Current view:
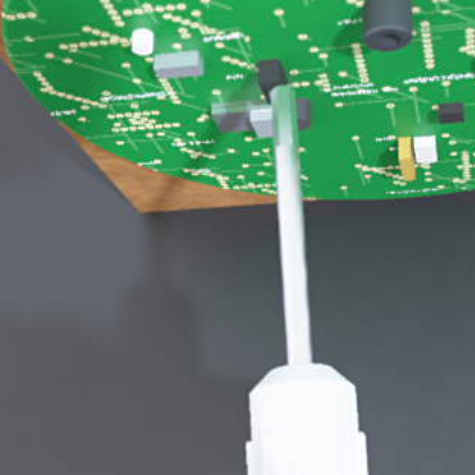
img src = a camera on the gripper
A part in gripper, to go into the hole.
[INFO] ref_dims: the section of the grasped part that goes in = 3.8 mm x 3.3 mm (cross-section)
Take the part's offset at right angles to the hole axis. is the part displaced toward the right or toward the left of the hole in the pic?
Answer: toward the left
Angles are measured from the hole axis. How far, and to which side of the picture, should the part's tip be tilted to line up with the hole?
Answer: 3.6° to the right
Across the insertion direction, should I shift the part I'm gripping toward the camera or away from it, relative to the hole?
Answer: I should shift it toward the camera.
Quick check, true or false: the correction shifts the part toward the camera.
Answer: True
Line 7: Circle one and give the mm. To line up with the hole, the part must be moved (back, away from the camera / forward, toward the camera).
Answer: Forward, toward the camera, 7.9 mm
